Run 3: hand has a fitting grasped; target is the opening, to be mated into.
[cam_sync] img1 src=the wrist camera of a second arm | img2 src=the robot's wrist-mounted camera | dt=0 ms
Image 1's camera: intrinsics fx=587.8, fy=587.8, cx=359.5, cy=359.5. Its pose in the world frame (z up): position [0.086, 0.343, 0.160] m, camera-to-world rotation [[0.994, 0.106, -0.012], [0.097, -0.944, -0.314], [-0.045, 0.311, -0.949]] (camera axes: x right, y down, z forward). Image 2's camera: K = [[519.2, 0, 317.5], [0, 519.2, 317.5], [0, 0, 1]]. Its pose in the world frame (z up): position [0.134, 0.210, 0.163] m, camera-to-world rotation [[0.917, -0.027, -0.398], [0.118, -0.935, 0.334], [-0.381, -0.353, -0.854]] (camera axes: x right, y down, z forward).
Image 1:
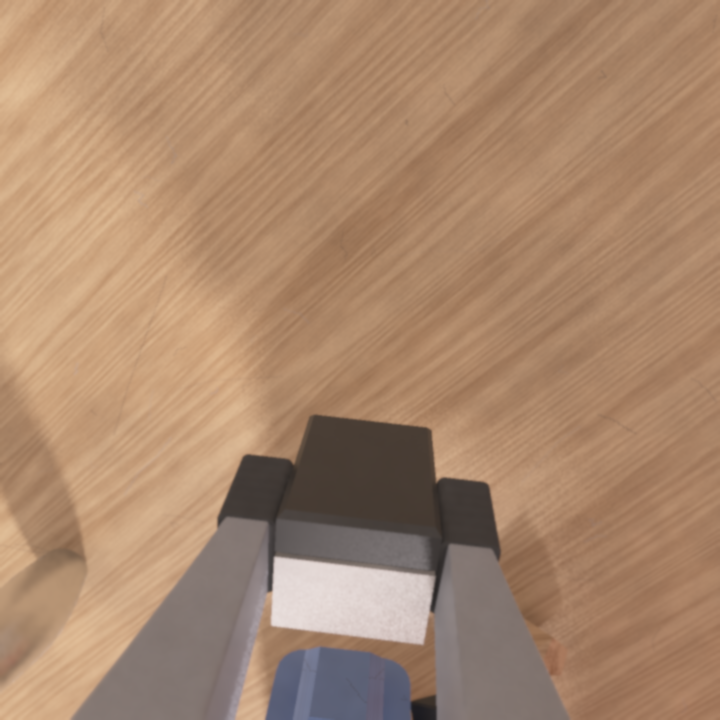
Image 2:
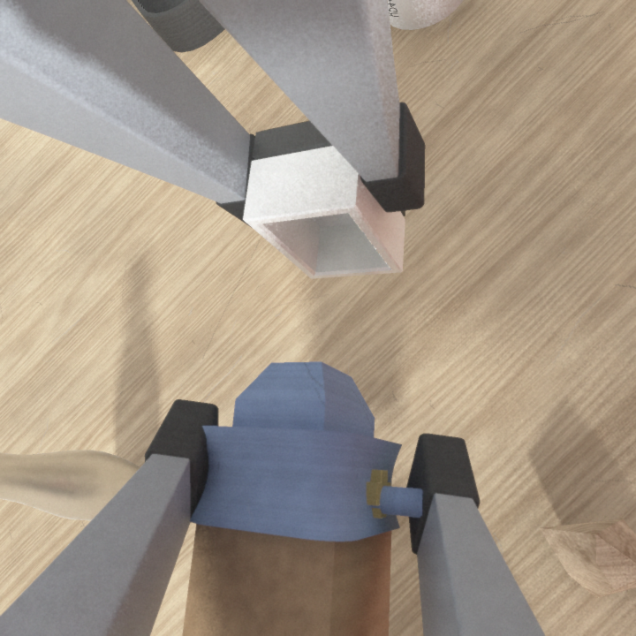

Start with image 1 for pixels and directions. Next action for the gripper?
Move the fitting 2.3 mm further from the camera. Then guide it straight in.

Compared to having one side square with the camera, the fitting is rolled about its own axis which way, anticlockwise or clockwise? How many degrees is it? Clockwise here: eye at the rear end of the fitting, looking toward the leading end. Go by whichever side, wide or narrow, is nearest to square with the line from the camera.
Anticlockwise, 1°

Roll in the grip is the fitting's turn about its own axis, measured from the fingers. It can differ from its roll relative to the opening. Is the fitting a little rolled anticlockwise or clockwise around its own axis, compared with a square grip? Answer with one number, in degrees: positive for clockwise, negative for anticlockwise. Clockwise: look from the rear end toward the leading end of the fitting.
-25
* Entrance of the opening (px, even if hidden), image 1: (354, 565)
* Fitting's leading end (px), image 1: (341, 682)
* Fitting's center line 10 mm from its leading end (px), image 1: (338, 714)
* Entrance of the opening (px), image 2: (329, 249)
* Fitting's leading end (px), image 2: (313, 370)
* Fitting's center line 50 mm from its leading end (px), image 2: (294, 625)
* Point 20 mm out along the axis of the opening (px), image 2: (321, 329)
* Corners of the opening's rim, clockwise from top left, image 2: (260, 225), (347, 214), (388, 269), (315, 274)
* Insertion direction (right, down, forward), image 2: [0.09, -0.96, 0.28]
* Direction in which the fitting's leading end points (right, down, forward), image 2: [0.07, -0.96, 0.27]
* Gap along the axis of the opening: 30.0 mm
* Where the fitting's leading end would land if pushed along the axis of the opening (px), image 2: (325, 245)
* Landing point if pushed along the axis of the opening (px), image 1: (353, 573)
